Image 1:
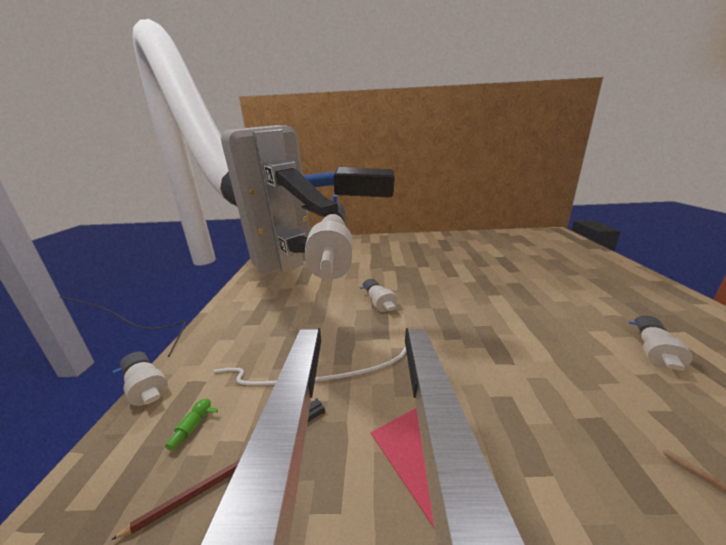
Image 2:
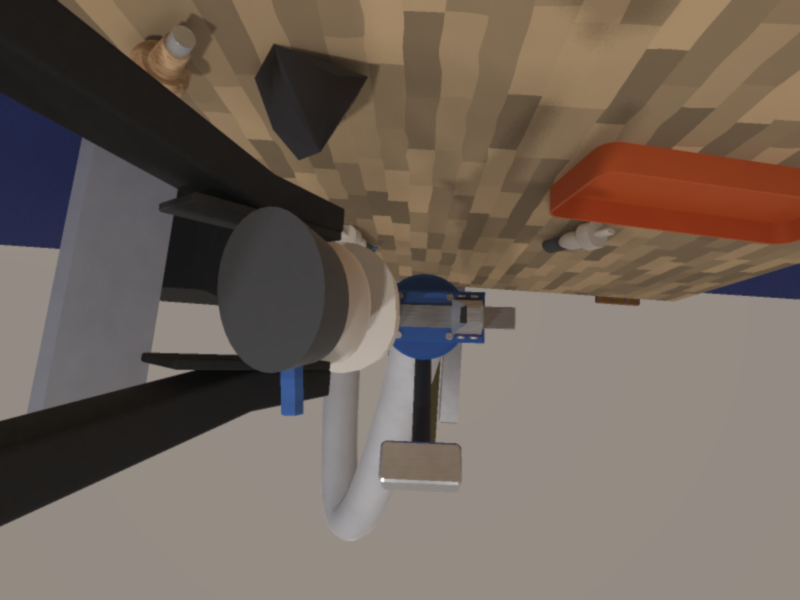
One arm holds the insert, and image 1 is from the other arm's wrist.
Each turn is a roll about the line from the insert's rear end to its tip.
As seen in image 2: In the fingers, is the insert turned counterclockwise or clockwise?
Counterclockwise
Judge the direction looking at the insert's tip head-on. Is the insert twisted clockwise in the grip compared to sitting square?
Yes
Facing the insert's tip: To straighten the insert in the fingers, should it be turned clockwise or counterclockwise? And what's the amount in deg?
Counterclockwise, 6°
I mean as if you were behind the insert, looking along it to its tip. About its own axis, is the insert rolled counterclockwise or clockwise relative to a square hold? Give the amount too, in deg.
Counterclockwise, 6°
